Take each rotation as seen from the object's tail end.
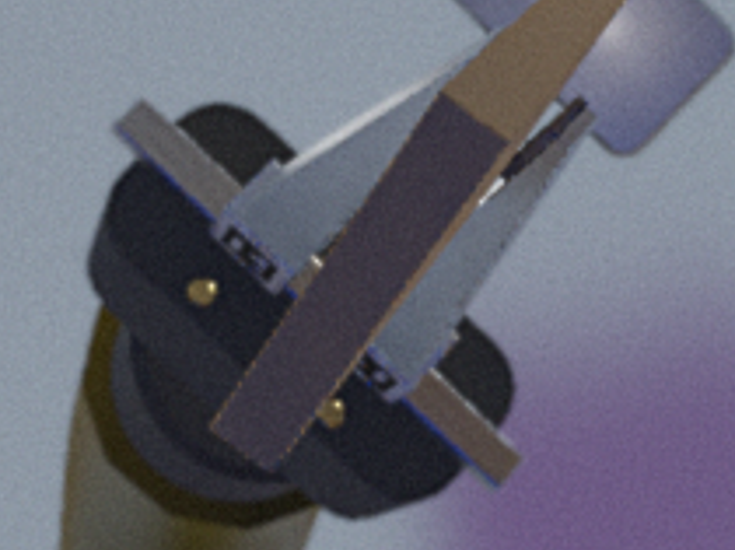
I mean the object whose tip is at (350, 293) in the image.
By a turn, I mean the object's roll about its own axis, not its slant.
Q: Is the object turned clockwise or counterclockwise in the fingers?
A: Clockwise
